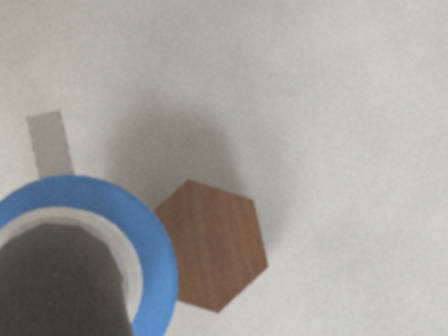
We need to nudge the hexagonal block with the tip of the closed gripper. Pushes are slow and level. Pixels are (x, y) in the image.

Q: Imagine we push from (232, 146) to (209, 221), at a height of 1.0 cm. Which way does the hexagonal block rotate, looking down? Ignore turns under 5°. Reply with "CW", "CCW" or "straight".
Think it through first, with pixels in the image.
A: In the image, it goes mostly down.
The center of mass is at (202, 245).
The push's line passes through the center of mass.
Pushing down, through the center of mass, slides it with almost no turn.
Answer: straight
